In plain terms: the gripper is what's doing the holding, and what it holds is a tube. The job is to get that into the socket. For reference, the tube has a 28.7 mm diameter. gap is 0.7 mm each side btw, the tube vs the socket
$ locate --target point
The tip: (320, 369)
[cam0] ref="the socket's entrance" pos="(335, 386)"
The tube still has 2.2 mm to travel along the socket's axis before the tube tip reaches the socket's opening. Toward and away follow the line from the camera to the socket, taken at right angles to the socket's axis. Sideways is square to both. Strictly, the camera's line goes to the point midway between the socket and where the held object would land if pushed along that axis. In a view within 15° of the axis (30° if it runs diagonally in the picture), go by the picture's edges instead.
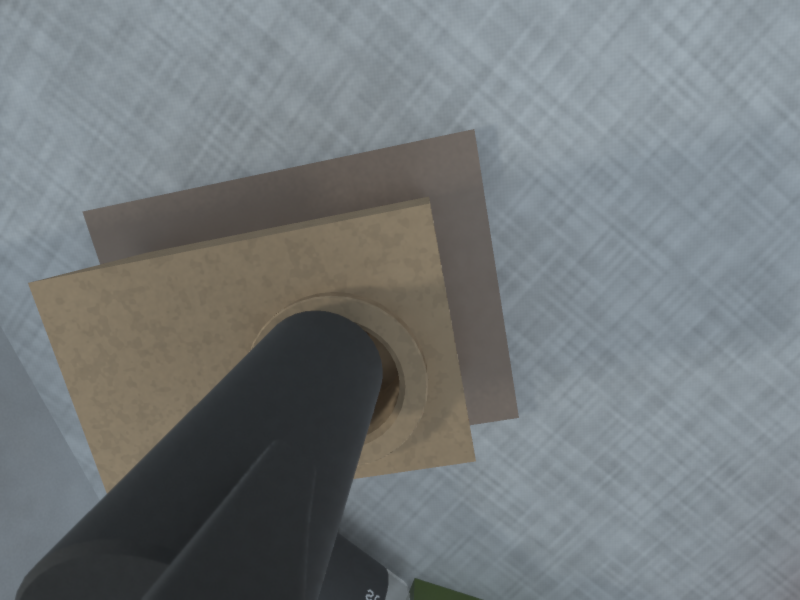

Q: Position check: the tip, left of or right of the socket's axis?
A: left
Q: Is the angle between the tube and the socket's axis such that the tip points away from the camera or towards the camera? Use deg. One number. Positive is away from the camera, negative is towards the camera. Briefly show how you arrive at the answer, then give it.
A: If it were straight, the tube would be seen about 25° from end-on
It's seen about 29° from end-on
Its tail end leans 29 - 25 = 4° away from the camera, so its tip points towards the camera
So: -4
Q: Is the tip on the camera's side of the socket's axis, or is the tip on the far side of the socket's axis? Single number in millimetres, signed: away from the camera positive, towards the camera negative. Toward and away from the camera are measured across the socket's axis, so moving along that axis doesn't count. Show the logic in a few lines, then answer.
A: Tip at (320, 369), socket at (335, 386)
Gap along the axis ≈ 2.2 mm
Pushed straight in, it lands at (322, 366)
Its miss has a component of 12.1 px towards the camera
Scale that way ≈ 3.94 px/mm
Offset = 12.1 / 3.94 = 3.1 mm
So: -3.1
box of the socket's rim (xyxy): [273, 324, 399, 443]
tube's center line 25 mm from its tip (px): (285, 428)
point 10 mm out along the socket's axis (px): (327, 404)
